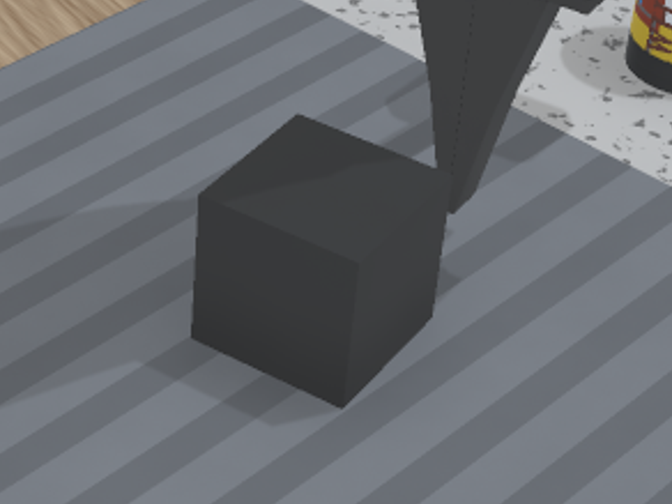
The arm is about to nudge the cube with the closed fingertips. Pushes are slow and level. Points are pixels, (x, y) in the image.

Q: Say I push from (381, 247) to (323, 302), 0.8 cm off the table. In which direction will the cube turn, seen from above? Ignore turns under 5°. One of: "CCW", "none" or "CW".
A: none
